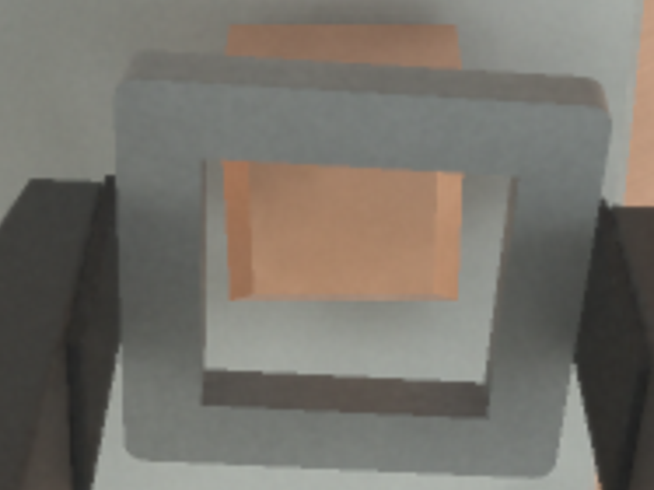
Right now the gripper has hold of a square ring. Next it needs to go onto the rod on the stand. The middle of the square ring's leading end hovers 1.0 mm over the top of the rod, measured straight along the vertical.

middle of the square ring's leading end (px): [353, 261]
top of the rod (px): [343, 216]
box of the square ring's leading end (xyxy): [121, 46, 608, 442]
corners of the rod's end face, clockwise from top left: [247, 134], [438, 134], [434, 293], [253, 294]
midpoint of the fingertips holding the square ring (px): [353, 260]
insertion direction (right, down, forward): [-0.03, -0.54, 0.84]
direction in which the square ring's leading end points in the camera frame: [-0.02, -0.58, 0.82]
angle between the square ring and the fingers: 3°
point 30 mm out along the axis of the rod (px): [343, 480]
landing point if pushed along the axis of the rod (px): [353, 254]
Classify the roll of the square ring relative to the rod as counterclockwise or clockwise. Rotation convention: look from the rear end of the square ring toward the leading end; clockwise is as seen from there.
clockwise
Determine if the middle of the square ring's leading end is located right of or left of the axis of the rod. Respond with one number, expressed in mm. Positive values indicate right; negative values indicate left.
+0.7
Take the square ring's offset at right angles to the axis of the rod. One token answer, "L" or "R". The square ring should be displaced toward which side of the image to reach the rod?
L
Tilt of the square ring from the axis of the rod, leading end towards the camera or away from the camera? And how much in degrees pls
2° towards
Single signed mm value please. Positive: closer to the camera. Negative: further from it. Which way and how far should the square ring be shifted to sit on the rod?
3.3
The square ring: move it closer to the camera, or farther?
Closer
